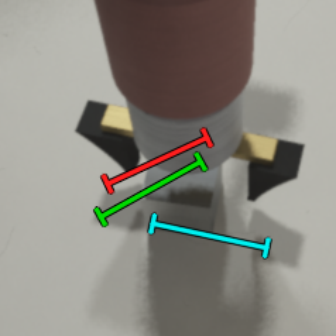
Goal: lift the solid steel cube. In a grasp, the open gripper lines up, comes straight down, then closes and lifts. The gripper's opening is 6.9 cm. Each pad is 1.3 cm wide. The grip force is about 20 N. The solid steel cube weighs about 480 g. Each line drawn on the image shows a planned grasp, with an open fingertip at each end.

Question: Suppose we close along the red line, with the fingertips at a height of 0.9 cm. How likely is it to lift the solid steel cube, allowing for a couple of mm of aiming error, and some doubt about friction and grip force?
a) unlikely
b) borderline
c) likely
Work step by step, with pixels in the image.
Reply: Open fingertips: (107, 183) and (206, 137)
Way in: clear.
The fingers overlap it by 3.1 cm from their tips.
They meet a corner or a slope.
That's too steep for friction to hold.
Answer: a
